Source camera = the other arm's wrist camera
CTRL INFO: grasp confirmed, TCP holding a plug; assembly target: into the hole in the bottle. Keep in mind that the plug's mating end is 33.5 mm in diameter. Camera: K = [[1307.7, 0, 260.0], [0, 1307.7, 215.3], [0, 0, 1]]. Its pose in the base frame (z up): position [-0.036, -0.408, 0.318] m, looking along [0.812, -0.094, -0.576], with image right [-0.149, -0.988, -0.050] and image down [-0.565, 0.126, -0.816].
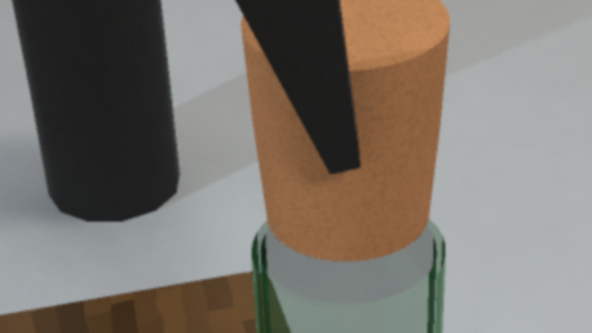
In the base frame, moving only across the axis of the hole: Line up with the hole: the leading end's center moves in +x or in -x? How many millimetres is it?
0.0 mm
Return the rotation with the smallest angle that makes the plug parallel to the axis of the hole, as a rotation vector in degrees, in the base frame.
[0, 0, 0]
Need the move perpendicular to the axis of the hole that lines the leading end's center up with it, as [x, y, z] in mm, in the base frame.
[0.0, 0.0, 0.0]
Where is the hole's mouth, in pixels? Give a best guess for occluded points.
[348, 247]
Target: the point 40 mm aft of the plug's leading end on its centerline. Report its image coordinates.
[344, 20]
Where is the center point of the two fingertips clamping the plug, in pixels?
[343, 100]
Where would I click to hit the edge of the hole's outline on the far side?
[347, 197]
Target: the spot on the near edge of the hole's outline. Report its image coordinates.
[348, 303]
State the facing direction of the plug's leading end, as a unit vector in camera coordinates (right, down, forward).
[0.05, 0.81, 0.58]
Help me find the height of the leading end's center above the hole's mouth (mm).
8.3 mm
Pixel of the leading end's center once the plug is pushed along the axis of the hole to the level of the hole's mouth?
[348, 247]
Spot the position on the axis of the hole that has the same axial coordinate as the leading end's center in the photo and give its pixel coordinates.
[347, 212]
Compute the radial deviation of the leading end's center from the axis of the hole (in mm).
0.0 mm
